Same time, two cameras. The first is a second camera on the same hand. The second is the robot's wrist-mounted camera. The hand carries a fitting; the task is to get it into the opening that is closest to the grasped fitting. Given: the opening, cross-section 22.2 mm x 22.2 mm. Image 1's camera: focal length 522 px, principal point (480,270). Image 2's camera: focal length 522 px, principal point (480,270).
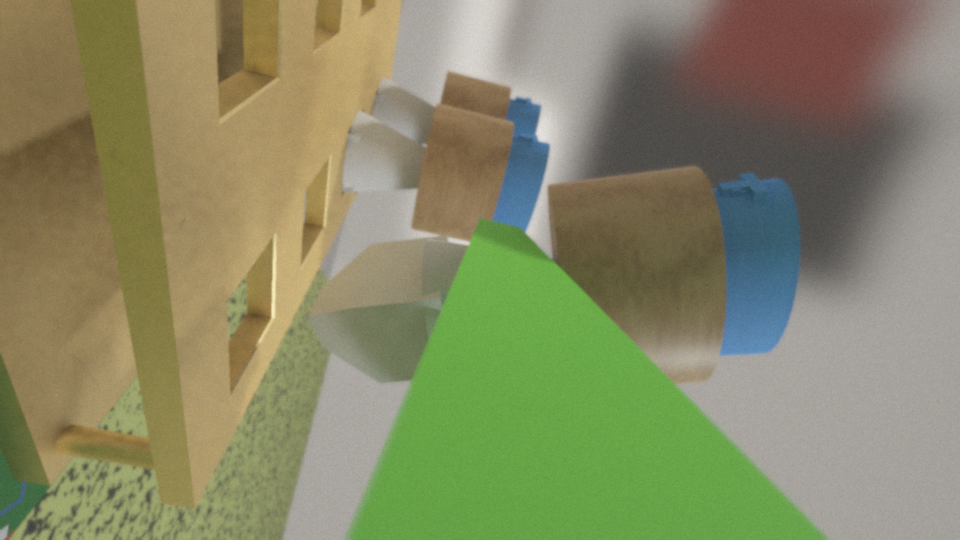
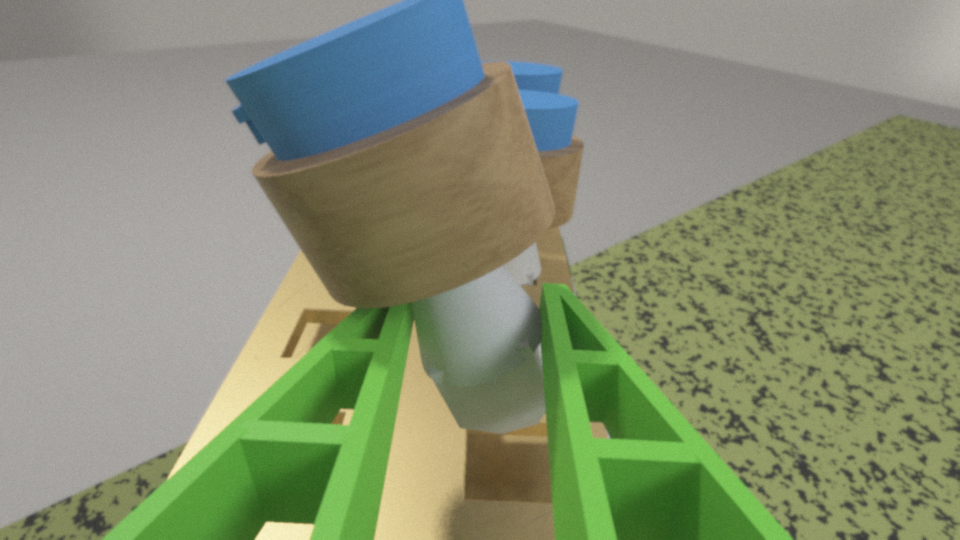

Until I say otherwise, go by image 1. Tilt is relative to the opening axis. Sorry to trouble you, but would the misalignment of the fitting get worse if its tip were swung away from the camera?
Yes

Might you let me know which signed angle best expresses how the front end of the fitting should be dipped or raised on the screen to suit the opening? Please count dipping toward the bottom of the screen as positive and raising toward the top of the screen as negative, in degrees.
-16°

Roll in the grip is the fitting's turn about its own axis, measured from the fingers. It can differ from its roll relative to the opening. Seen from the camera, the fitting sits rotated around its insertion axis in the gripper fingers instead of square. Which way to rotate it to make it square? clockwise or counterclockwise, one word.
clockwise

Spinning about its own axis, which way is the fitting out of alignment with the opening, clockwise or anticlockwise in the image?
It's out anticlockwise.

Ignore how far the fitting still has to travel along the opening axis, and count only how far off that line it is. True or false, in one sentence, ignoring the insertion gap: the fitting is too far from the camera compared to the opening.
True, it is too far from the camera.

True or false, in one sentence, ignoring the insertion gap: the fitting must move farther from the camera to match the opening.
False, it must not move farther from the camera.

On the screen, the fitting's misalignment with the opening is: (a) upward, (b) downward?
(a) upward

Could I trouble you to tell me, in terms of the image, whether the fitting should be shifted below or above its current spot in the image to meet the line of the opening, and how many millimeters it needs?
Below, 1.3 mm

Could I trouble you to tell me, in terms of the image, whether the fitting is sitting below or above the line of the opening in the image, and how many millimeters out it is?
Above, 1.3 mm
